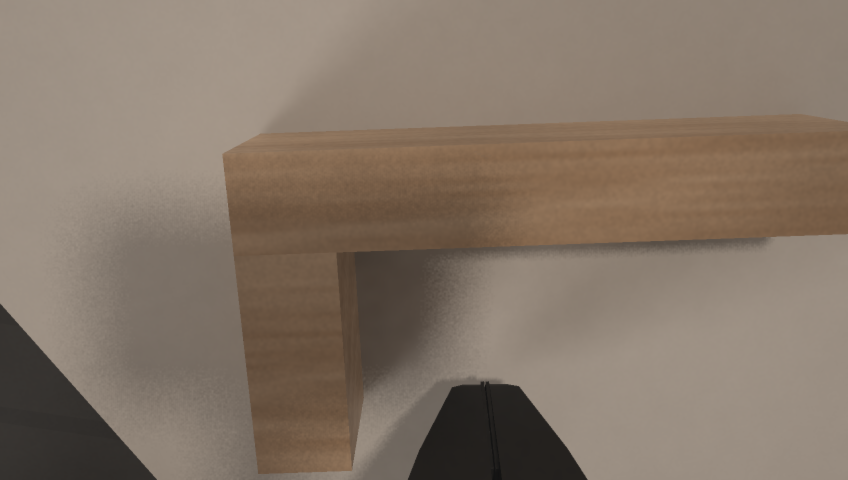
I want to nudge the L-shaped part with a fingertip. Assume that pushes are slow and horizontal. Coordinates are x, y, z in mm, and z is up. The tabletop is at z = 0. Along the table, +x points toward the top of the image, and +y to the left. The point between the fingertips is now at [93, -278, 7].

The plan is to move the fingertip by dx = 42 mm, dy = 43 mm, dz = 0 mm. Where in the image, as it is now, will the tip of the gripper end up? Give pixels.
[211, 153]

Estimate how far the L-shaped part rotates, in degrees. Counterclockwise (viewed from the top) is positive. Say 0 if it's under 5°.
-45

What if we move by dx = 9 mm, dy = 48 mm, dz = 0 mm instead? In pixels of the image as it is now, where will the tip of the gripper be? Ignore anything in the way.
[197, 349]

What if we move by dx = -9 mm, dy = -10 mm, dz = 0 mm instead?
[537, 442]
